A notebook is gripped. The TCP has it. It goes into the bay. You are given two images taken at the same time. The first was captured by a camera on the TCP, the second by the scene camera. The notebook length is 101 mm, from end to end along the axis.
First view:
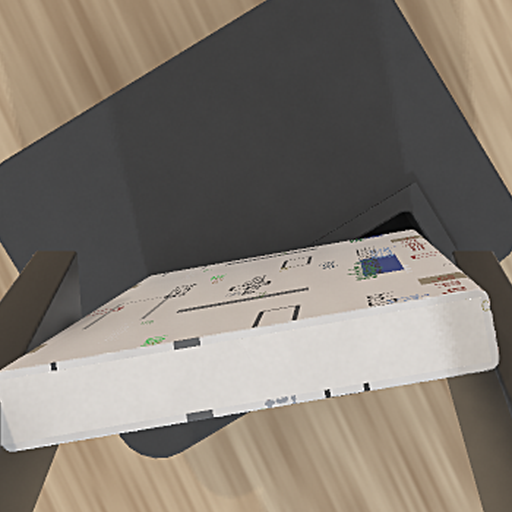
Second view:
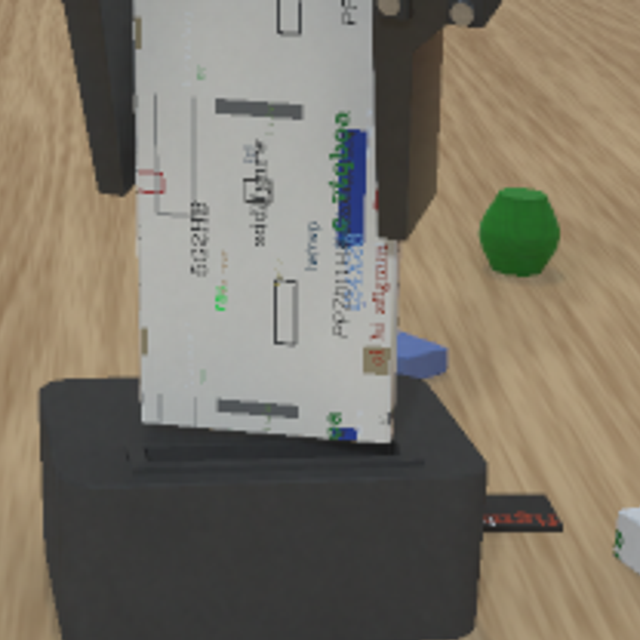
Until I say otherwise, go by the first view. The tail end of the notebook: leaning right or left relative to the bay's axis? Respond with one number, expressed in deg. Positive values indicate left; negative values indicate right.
+1

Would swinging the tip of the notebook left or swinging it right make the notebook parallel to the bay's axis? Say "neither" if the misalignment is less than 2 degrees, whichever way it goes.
neither

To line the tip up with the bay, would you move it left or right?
right

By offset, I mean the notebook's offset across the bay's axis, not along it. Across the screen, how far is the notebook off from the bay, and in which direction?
3.9 mm to the left

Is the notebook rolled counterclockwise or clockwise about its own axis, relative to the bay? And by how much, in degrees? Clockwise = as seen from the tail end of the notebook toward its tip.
21 degrees clockwise

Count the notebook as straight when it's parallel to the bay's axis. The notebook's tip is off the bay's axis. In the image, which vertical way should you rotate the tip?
Up

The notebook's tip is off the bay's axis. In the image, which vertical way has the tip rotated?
Down

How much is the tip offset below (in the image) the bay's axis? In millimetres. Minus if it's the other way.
-5.8

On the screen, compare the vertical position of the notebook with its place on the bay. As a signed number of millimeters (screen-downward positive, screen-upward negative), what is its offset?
-5.8 mm

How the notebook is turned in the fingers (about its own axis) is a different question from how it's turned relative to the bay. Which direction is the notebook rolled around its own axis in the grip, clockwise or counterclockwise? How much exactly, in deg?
10 degrees counterclockwise
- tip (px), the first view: (284, 274)
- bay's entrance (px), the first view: (302, 299)
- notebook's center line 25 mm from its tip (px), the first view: (278, 289)
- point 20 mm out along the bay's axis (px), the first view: (302, 315)
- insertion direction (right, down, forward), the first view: [0.01, -0.04, 1.00]
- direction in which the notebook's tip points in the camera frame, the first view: [0.04, -0.01, 1.00]
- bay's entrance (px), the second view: (274, 450)
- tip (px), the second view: (267, 427)
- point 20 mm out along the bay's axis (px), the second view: (276, 367)
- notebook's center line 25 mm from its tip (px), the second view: (269, 322)
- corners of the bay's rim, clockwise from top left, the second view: (143, 445), (393, 439), (403, 454), (148, 461)
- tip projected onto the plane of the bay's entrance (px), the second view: (267, 439)
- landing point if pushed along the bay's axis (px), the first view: (284, 272)

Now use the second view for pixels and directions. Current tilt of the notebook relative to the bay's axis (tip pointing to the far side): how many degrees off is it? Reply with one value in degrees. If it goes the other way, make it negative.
-2

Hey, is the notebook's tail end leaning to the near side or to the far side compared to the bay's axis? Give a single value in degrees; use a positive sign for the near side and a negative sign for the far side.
-2
